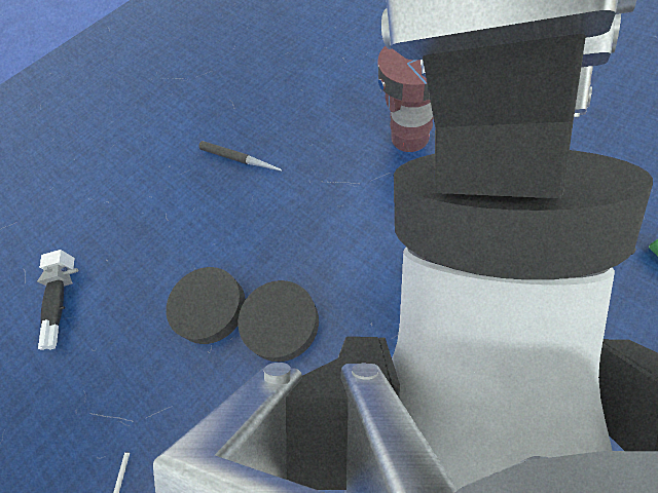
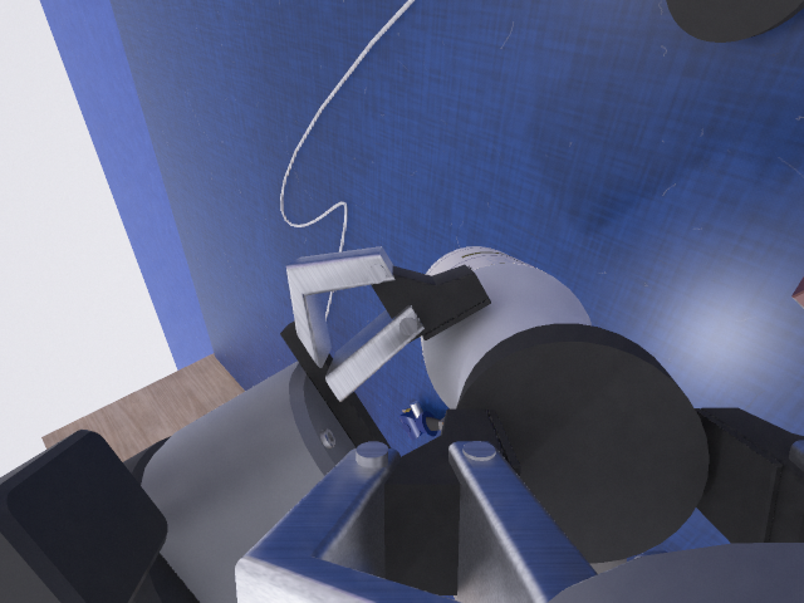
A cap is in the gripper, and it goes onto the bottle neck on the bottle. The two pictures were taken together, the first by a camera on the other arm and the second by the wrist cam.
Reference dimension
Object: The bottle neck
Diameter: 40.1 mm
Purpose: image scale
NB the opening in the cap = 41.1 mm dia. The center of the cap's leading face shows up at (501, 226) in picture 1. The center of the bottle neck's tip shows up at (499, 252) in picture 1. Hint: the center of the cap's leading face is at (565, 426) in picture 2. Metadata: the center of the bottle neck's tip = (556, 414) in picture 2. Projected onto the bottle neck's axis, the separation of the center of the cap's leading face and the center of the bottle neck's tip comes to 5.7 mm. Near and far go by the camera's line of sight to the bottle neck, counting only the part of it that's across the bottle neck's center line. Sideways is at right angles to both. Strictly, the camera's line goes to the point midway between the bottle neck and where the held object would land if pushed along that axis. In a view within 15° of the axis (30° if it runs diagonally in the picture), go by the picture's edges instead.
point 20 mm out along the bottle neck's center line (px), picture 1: (509, 156)
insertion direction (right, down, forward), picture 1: [-0.01, 0.98, 0.21]
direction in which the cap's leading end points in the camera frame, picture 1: [0.09, 0.90, 0.43]
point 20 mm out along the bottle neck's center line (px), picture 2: (593, 464)
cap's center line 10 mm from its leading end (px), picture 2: (569, 452)
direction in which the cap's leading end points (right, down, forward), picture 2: [0.24, -0.23, 0.94]
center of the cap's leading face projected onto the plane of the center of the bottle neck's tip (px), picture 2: (556, 414)
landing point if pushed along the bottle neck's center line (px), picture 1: (499, 252)

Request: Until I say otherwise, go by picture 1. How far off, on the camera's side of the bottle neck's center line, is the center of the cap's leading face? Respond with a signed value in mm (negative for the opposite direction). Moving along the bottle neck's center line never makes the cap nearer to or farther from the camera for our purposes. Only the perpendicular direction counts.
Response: 0.0

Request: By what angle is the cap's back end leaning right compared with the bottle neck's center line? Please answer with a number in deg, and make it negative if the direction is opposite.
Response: 0

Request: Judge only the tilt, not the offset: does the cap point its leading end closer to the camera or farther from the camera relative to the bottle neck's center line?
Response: farther

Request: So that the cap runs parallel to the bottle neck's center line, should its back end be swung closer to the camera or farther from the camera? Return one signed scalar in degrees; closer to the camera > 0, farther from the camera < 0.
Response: -15
